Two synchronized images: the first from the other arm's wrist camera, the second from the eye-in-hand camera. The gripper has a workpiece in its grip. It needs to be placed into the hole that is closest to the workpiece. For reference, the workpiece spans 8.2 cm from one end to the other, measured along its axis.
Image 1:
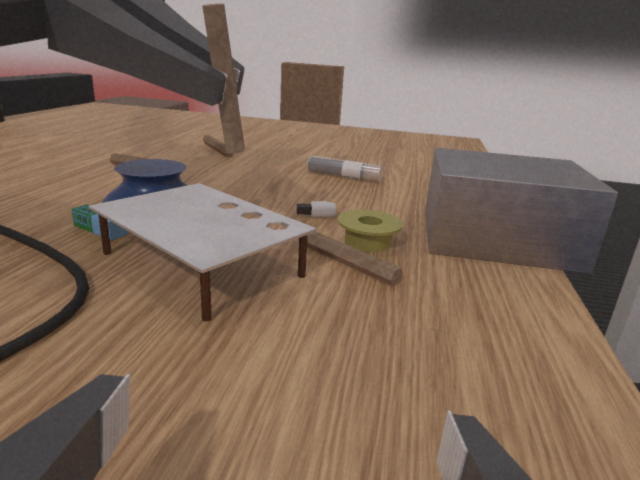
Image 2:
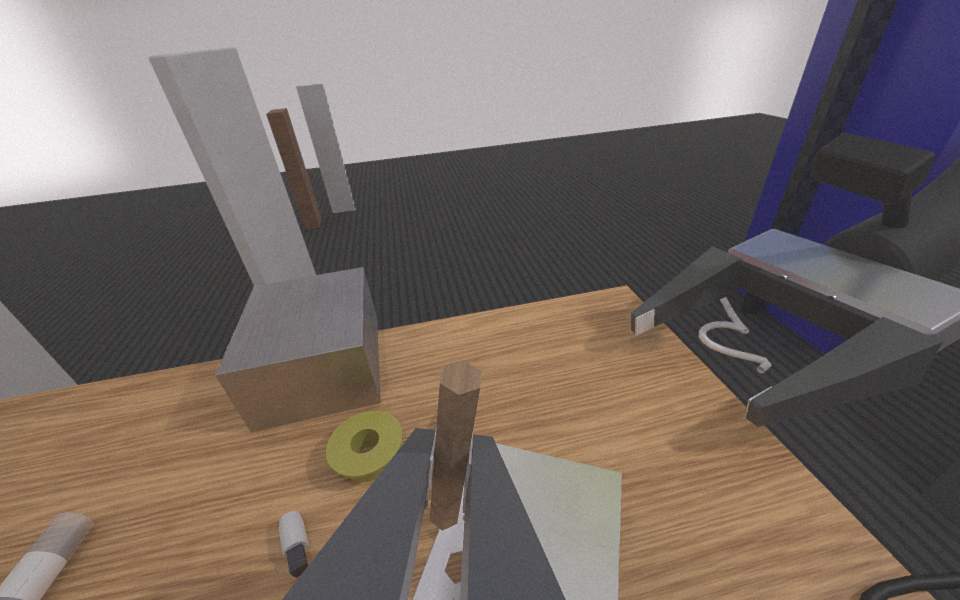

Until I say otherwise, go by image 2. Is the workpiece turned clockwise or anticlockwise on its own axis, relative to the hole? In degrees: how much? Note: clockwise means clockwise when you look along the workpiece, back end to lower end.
15° anticlockwise

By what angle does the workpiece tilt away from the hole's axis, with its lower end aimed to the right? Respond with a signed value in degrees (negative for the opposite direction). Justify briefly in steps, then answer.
Lower end at (444, 513)
50 mm back along its center line: (453, 442)
If it were straight, that would be at (426, 436)
The difference has a component of 24.2 px to the right
At about 3.09 px/mm, that's 24.2 / 3.09 = 7.8 mm
Its back end leans asin(7.8 / 50) = 9° that way, so its lower end points to the left
So: -9

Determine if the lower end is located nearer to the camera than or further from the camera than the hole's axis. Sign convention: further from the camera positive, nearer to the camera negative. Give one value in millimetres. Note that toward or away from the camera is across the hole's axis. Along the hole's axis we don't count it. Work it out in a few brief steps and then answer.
Image 2: lower end at (444, 513), hole at (459, 565)
Image 1: lower end at (235, 150), hole at (227, 205)
Let g be the gap along the axis, d the offset away from image 2's camera, and s the offset to the right in image 2
s ≈ -1.5 mm
In image 2 it looks 18.6 mm out along the axis: 0.38 g + 0.93 d + 0.01 s = 18.6
In image 1 it looks 34.5 mm out along the axis: 0.94 g - 0.1 d - 0.31 s = 34.5
Solving: g = 36.7 mm, d = 5.0 mm
So: 5.0

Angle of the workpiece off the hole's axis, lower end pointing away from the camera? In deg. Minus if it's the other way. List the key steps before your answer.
Lower end at (444, 513)
50 mm back along its center line: (453, 442)
If it were straight, that would be at (426, 436)
The difference has a component of 11.8 px nearer to the camera
At about 2.55 px/mm, that's 11.8 / 2.55 = 4.6 mm
Its back end leans asin(4.6 / 50) = 5° that way, so its lower end points further from the camera
So: 5
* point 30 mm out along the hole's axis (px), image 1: (227, 160)
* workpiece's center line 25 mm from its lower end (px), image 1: (229, 110)
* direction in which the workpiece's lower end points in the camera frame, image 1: [0.05, 0.85, 0.52]
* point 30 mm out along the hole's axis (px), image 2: (452, 533)
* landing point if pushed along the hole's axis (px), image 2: (453, 555)
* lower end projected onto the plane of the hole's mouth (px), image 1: (236, 205)
